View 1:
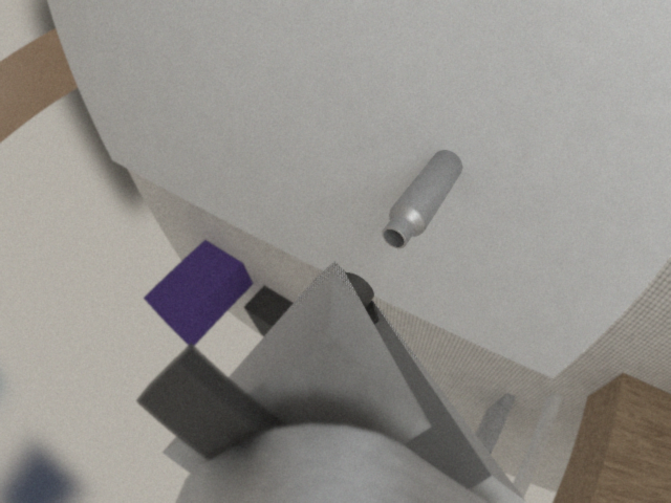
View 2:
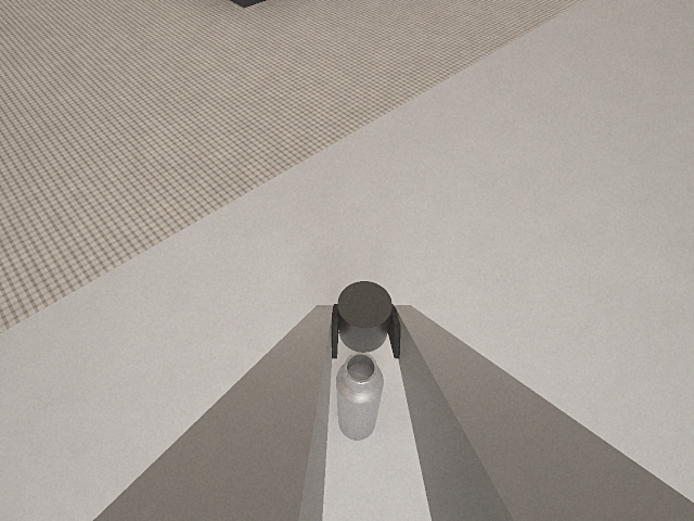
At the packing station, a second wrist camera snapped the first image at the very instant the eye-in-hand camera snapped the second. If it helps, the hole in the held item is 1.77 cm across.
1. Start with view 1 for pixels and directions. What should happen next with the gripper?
It's lined up and straight, so slide it straight on.
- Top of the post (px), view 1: (393, 238)
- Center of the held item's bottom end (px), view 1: (357, 286)
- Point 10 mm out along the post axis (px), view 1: (385, 248)
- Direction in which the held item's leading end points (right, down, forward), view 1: [0.57, -0.64, 0.51]
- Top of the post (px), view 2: (360, 367)
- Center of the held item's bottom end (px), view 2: (363, 329)
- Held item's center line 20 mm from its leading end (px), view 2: (364, 306)
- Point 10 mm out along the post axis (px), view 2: (361, 359)
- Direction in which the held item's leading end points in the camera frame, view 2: [0.00, 0.60, 0.80]
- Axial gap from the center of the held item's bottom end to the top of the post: 0.0415 m
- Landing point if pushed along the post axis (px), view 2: (360, 367)
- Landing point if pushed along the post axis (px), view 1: (393, 238)
